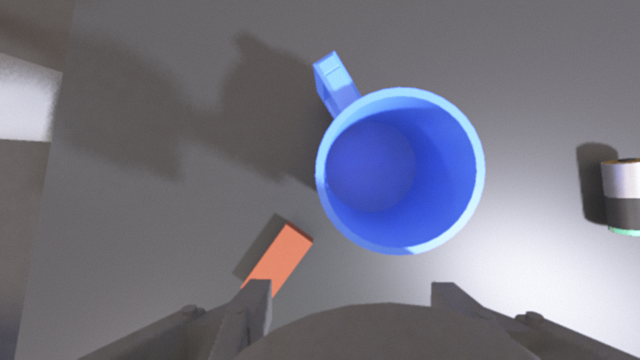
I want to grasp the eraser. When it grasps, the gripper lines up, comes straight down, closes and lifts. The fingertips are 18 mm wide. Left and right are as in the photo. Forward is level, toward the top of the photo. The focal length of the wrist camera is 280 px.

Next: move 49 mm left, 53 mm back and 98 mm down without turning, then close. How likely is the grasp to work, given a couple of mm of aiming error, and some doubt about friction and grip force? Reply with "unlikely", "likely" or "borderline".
unlikely
